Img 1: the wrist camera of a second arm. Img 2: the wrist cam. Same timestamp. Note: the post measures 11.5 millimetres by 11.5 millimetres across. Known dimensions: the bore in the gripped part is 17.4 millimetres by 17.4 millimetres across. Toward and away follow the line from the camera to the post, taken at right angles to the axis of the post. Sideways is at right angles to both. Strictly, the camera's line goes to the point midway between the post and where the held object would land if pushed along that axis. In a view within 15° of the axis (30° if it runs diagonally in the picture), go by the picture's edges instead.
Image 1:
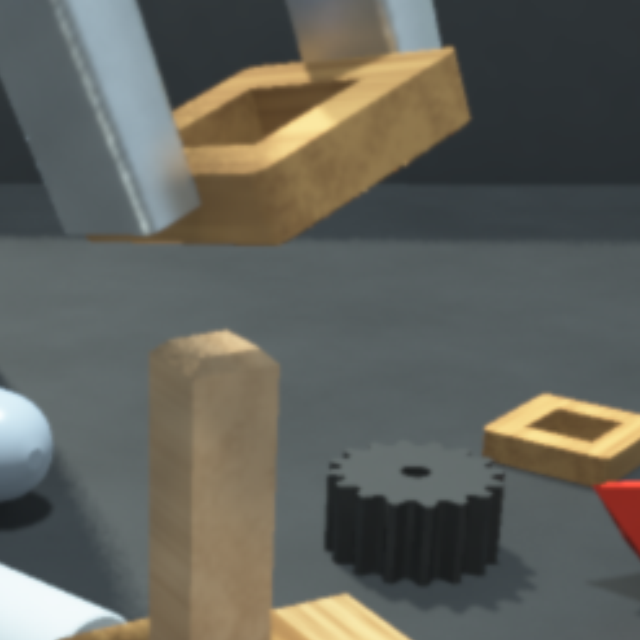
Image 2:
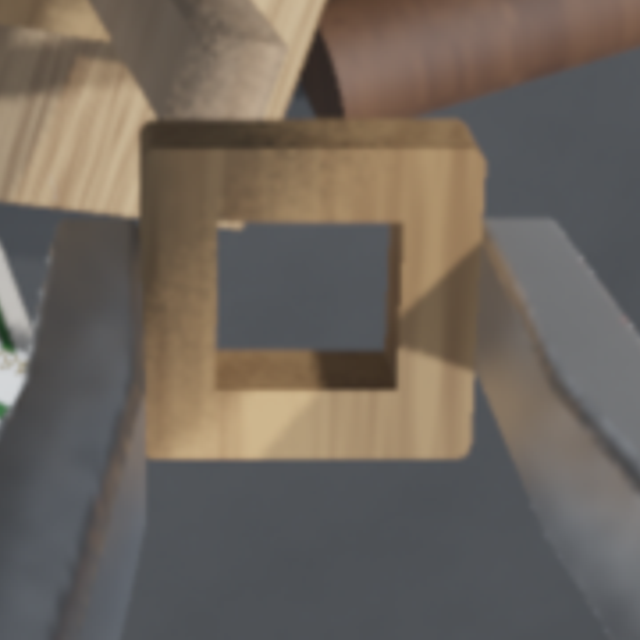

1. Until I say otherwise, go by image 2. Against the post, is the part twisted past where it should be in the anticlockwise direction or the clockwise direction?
anticlockwise
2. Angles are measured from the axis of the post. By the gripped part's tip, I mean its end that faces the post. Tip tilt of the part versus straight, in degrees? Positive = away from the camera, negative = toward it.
+16°
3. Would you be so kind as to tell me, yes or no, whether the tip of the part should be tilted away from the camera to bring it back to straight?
No
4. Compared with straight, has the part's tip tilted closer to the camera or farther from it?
Farther from the camera.
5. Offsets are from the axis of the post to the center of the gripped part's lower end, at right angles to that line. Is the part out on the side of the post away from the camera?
Yes
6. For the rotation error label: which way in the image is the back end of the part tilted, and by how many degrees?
Left, 8°
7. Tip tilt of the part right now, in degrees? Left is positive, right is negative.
-8°
